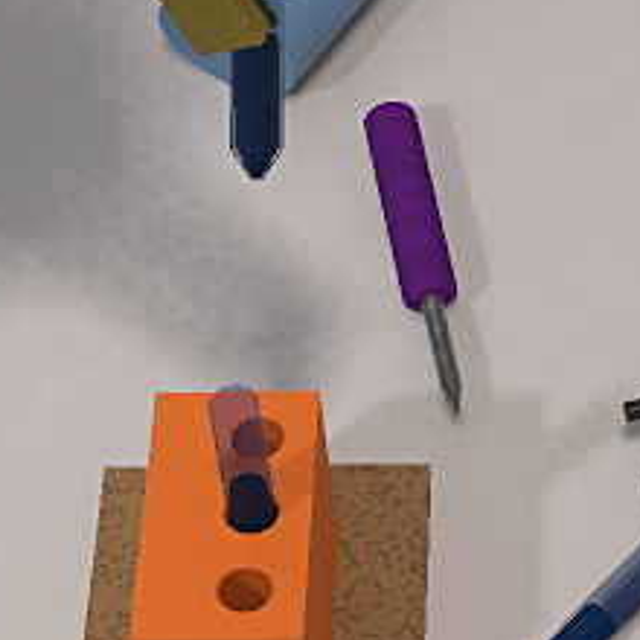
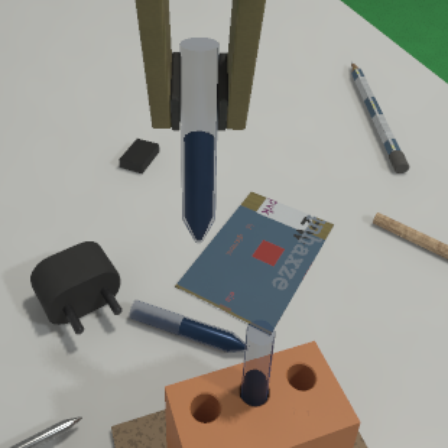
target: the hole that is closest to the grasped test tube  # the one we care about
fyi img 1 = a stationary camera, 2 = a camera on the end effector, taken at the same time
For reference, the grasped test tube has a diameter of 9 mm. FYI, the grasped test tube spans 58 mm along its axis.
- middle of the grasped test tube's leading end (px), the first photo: (256, 177)
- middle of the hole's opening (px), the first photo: (257, 436)
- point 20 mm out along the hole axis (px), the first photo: (247, 369)
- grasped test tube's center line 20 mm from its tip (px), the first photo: (256, 97)
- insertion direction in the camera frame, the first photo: [0.04, 0.61, 0.79]
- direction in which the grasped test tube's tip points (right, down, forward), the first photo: [-0.05, 0.59, 0.80]
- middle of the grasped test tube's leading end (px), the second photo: (198, 240)
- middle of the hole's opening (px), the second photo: (205, 407)
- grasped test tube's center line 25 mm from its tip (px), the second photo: (199, 164)
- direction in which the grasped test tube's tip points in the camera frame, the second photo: [-0.01, 0.90, 0.45]
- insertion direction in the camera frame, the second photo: [-0.01, 0.85, 0.53]
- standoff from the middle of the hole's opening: 0.071 m
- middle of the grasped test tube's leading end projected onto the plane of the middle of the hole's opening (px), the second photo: (196, 389)
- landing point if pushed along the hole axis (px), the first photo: (293, 432)

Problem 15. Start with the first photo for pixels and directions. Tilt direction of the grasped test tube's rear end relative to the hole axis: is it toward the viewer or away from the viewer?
toward

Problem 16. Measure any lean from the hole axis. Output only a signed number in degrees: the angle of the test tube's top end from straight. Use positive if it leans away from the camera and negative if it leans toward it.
-2

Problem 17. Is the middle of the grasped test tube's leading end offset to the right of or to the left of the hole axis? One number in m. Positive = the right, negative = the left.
0.007

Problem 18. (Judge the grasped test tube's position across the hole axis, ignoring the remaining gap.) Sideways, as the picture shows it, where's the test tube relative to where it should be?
Too far right

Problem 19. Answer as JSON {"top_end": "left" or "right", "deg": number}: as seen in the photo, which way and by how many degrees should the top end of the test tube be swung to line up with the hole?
{"top_end": "left", "deg": 5}

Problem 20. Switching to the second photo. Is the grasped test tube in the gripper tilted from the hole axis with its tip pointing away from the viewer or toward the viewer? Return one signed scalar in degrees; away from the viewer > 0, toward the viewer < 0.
-6
